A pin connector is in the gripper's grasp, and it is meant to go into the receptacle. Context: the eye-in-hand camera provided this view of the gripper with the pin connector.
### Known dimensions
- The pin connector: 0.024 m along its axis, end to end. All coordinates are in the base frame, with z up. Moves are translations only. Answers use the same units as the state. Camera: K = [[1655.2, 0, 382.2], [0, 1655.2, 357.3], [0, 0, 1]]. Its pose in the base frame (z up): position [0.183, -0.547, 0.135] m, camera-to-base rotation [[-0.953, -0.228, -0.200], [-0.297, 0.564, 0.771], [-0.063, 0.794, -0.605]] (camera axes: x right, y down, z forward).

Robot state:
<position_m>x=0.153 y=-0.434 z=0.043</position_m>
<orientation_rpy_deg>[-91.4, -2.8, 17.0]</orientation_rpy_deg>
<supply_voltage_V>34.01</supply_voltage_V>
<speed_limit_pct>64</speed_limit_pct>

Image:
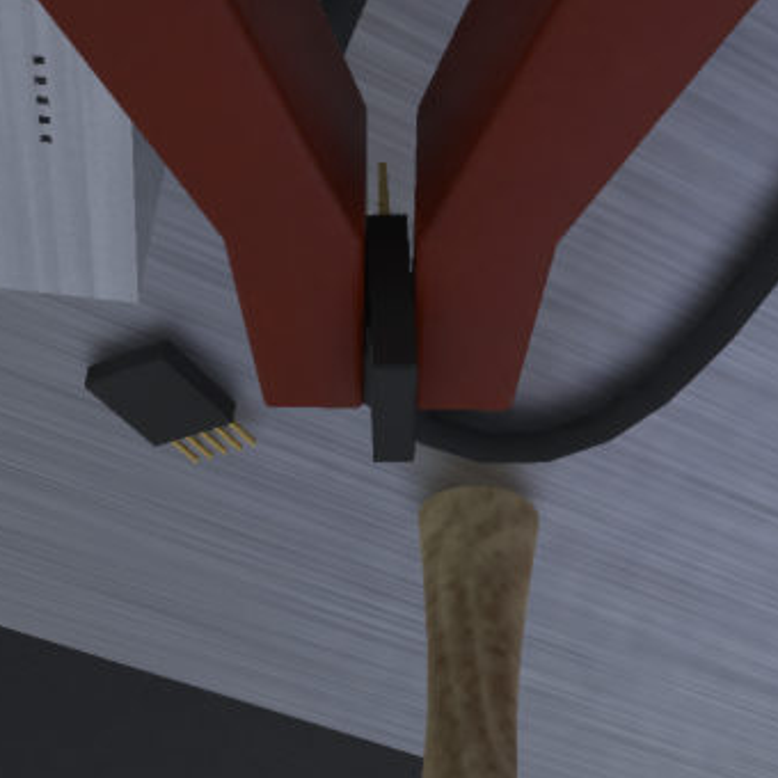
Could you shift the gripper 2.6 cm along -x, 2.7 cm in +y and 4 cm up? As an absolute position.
x=0.127 y=-0.407 z=0.083

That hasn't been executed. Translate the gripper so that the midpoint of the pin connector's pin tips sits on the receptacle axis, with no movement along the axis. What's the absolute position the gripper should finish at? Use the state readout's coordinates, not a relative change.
x=0.185 y=-0.427 z=0.043

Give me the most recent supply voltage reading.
34.01 V
